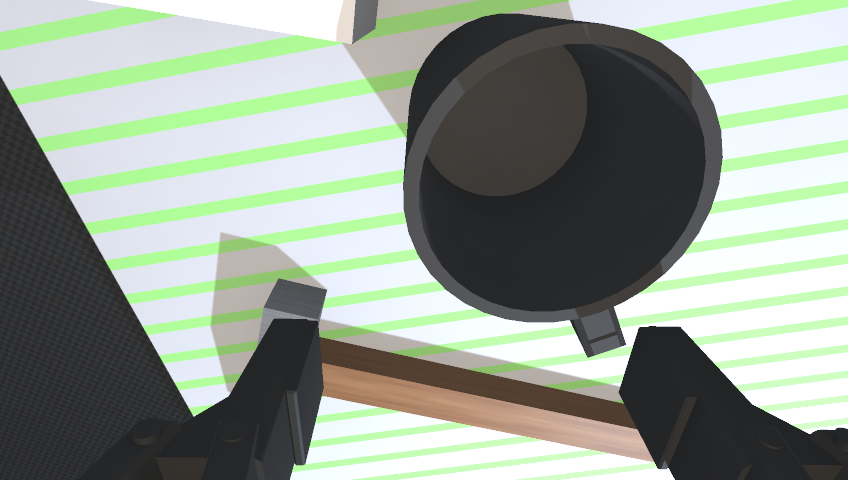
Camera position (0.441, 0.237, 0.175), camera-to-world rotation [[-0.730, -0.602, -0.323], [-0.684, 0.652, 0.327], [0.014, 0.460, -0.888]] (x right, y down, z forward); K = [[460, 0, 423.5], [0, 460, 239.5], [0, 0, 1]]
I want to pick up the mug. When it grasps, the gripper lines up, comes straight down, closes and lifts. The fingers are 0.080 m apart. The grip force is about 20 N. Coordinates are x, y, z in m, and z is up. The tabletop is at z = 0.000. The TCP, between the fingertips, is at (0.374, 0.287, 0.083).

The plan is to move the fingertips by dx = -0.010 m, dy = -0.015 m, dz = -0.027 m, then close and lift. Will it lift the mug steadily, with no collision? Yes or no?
Yes

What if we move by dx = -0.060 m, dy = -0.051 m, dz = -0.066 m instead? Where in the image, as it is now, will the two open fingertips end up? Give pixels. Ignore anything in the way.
(554, 246) and (754, 251)

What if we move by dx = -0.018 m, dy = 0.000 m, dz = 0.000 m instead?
(373, 388) and (664, 393)
